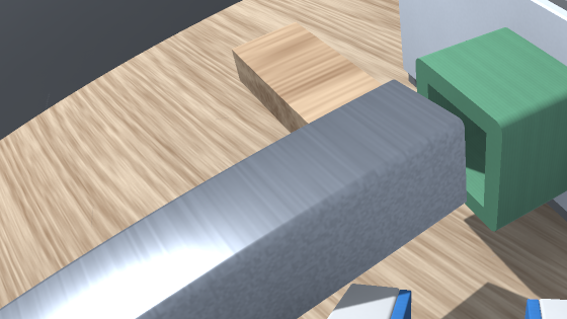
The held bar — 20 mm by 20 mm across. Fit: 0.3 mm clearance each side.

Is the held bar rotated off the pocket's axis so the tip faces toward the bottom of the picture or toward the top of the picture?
Up
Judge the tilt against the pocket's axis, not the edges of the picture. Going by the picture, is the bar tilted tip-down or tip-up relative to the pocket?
tip-up
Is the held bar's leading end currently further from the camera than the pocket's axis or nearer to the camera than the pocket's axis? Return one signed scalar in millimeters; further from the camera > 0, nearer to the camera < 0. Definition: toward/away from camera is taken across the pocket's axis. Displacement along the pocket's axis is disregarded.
-10.3
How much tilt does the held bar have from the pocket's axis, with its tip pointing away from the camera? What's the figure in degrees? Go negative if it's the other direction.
5.8
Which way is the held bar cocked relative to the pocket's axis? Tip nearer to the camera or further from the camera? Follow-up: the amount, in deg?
5.8° further
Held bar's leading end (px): [428, 141]
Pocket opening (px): [455, 145]
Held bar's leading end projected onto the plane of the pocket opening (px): [470, 122]
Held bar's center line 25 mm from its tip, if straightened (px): [308, 196]
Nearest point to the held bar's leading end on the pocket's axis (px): [417, 163]
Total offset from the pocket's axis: 10.7 mm
